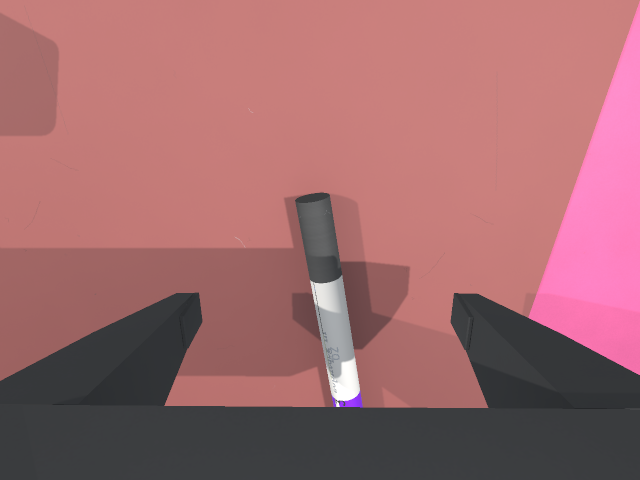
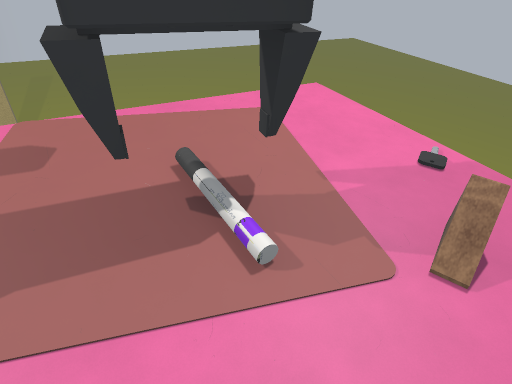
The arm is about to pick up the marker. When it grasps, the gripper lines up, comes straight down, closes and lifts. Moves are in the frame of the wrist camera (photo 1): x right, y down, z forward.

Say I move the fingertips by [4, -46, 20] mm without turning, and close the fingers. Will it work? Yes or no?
Yes

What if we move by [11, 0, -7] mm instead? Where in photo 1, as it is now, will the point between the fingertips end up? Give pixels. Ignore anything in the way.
[351, 310]

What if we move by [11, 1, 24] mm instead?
[346, 301]

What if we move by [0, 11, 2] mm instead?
[325, 333]
